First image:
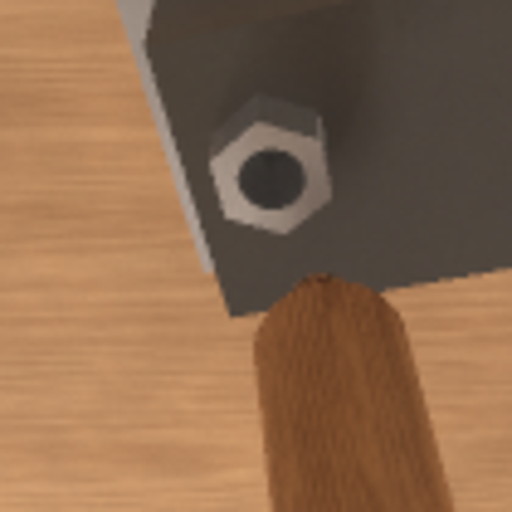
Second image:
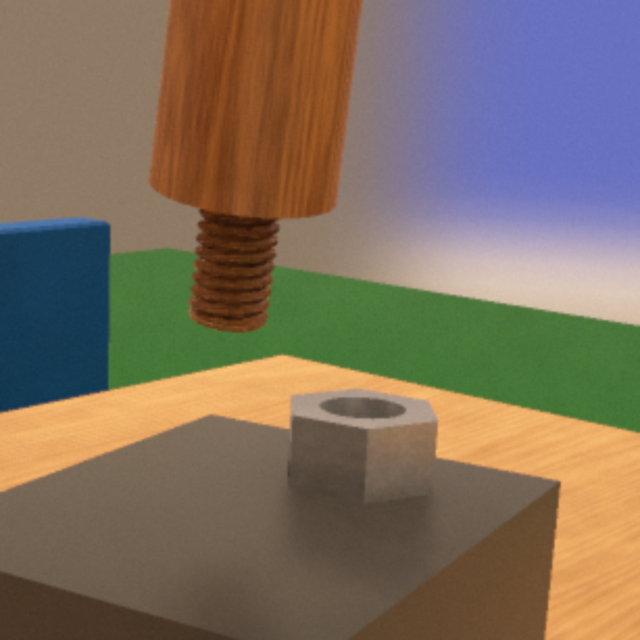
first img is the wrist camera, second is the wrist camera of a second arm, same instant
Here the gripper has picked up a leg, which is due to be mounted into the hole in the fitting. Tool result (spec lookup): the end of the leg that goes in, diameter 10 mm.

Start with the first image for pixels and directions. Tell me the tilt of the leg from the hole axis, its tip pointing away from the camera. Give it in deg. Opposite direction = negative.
9.6
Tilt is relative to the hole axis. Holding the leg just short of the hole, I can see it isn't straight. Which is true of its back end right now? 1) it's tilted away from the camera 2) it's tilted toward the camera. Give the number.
2
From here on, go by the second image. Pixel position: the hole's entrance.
(362, 407)
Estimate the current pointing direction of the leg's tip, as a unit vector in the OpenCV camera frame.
[-0.12, 0.91, 0.41]
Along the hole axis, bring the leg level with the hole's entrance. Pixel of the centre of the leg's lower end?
(224, 392)
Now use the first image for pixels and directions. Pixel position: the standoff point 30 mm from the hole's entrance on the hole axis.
(270, 298)
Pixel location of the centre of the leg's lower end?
(321, 300)
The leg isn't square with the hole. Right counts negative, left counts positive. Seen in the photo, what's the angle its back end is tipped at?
-3.5°
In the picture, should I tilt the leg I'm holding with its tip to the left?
No
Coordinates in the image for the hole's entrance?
(271, 180)
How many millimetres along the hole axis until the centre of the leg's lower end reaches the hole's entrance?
9 mm
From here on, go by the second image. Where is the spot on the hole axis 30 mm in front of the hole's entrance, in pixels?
(378, 153)
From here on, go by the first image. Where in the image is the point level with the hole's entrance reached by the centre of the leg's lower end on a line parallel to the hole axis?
(319, 266)
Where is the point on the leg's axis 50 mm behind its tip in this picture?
(358, 493)
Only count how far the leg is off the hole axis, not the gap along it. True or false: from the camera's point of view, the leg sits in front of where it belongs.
False
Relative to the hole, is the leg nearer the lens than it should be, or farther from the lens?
Farther
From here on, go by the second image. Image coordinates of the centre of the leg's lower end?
(227, 318)
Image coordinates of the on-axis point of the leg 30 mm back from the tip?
(257, 70)
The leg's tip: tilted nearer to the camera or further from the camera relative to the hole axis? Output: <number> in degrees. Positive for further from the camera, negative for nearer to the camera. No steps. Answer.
8.8
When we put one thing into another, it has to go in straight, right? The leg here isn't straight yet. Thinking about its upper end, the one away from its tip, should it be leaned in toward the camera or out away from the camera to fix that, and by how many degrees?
Out away from the camera, 8.8 degrees.
